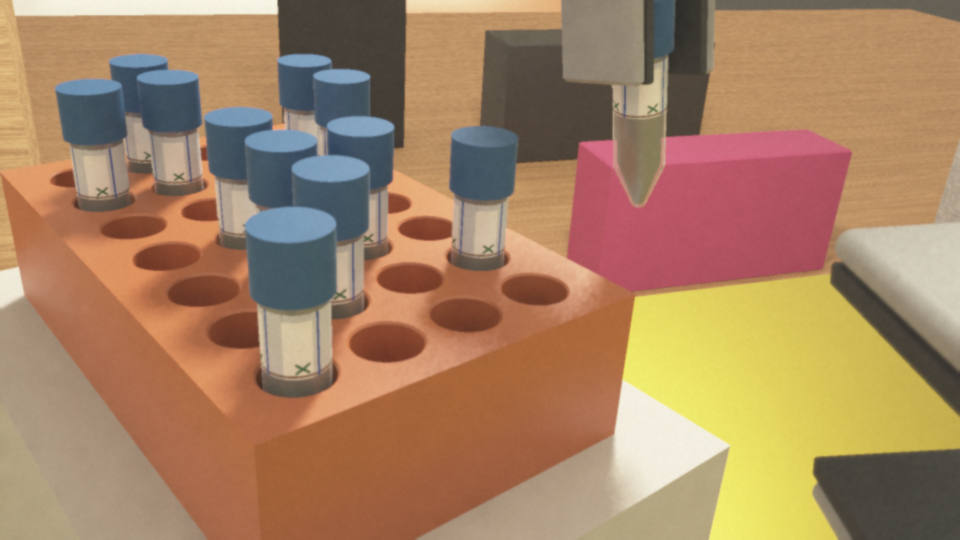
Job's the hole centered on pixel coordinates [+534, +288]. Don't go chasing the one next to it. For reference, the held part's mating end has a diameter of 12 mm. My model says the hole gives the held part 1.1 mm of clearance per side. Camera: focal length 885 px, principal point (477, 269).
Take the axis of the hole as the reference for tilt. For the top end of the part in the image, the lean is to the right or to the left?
left
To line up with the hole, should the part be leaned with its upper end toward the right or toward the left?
Its upper end should be leaned toward the right.
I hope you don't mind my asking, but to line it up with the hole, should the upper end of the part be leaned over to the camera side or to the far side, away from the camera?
Far side
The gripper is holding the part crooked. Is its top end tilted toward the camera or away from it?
toward
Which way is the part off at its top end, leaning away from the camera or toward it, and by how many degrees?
Toward the camera, 7°
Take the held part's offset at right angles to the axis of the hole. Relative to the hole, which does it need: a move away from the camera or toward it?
toward
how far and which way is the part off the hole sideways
21 mm right
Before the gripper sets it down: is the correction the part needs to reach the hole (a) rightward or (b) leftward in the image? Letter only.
b
